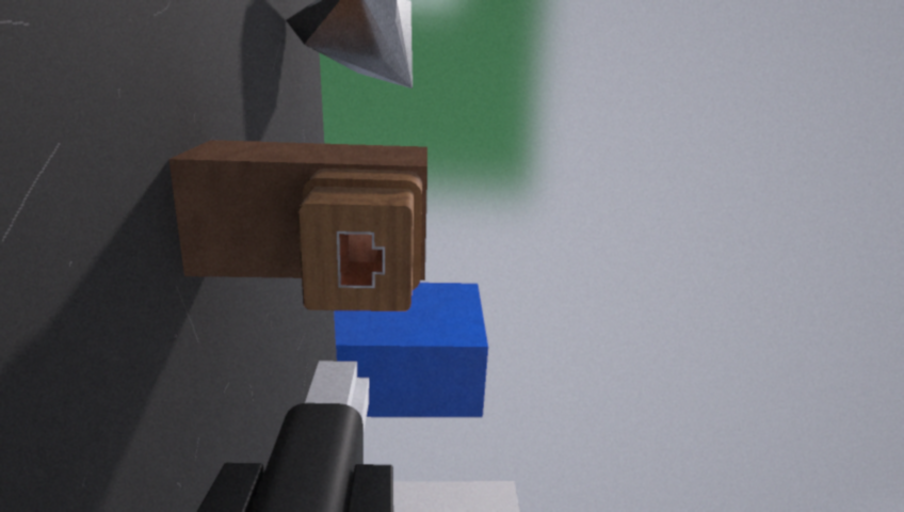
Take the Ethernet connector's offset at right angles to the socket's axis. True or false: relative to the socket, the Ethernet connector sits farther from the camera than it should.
True
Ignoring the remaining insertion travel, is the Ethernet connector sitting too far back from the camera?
Yes.
